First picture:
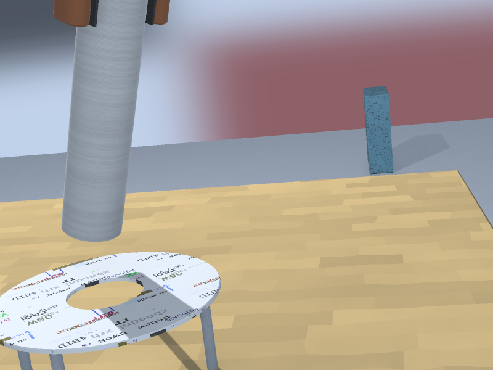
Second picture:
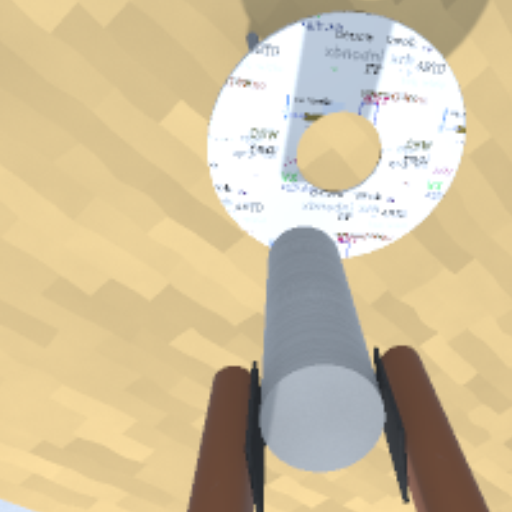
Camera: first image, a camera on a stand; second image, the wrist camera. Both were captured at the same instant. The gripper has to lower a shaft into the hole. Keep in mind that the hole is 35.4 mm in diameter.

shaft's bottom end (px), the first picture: [91, 227]
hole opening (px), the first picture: [105, 292]
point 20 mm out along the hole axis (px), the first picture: [98, 251]
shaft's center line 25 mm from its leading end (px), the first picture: [96, 182]
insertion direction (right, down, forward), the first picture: [0.11, 0.96, 0.26]
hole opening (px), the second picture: [339, 154]
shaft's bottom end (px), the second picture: [304, 261]
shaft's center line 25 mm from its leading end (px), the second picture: [306, 282]
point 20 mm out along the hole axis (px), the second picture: [349, 177]
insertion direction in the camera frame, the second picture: [-0.18, -0.63, 0.76]
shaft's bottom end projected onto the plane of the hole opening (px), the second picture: [297, 235]
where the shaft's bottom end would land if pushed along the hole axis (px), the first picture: [97, 263]

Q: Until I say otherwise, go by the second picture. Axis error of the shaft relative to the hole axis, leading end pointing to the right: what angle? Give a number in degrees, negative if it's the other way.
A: 1

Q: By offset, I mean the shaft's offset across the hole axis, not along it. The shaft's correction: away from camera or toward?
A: Toward the camera.

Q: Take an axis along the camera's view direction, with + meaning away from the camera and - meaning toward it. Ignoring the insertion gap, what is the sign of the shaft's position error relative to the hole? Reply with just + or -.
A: +

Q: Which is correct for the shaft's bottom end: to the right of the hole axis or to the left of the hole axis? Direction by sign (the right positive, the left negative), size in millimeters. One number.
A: -27.7

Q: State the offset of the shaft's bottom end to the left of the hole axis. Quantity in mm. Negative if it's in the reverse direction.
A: 27.7

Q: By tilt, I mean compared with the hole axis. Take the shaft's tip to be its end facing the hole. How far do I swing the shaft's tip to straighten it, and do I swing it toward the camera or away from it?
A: 18°, toward the camera

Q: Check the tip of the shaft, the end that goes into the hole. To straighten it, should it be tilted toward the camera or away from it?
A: Toward the camera
